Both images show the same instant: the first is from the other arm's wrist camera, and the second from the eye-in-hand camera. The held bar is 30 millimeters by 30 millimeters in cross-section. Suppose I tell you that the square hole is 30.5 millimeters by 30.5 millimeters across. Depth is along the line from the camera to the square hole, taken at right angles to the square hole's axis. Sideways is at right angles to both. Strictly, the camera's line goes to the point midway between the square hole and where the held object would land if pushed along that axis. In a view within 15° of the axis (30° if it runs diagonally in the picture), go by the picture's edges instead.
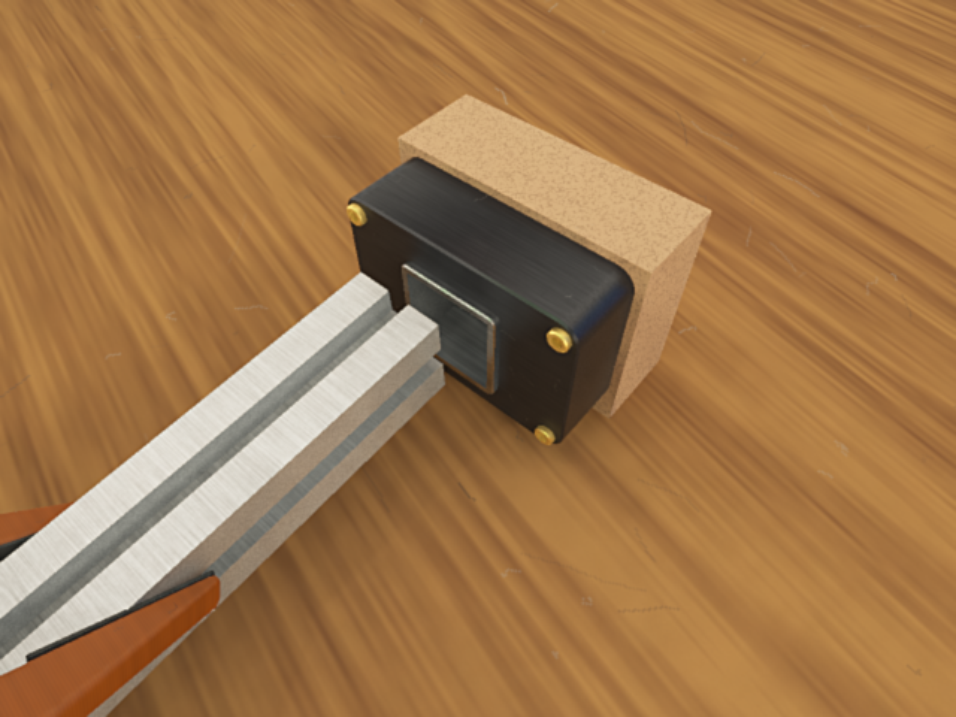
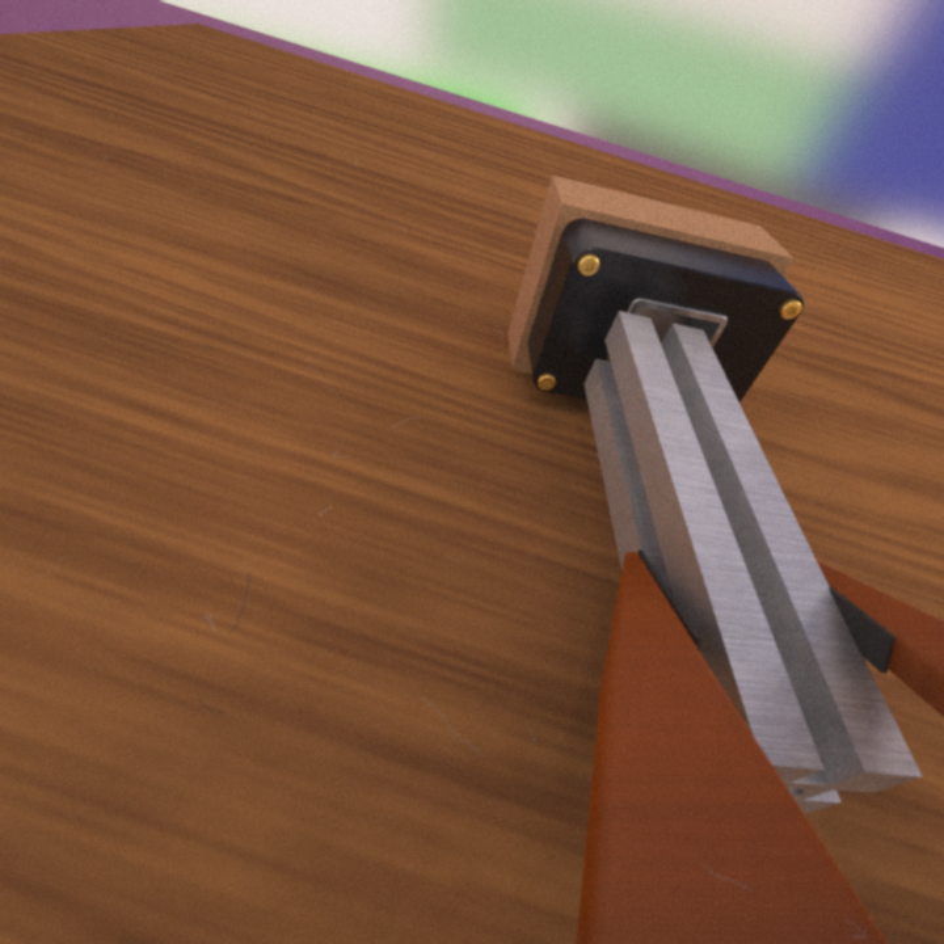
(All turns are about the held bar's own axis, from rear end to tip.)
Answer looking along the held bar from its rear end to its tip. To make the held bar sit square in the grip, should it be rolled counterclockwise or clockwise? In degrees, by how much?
14 deg counterclockwise
